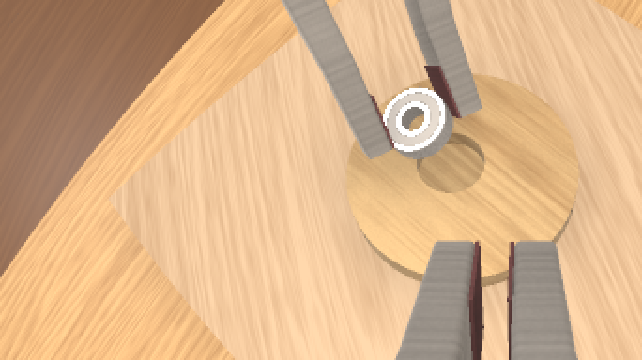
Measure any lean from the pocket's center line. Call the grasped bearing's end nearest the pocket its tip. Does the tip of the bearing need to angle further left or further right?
Further left
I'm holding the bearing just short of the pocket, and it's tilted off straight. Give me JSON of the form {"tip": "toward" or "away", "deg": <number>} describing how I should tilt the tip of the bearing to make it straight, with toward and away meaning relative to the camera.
{"tip": "toward", "deg": 6}
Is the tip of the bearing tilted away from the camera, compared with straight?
Yes
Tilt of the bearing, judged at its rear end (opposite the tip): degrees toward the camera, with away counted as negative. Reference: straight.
6°
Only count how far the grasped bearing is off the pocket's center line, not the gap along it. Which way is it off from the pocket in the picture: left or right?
Left
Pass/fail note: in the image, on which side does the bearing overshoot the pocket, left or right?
Left
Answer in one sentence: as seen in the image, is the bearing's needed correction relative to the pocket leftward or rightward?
Its needed correction is rightward.
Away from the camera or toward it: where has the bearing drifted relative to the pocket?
Away from it
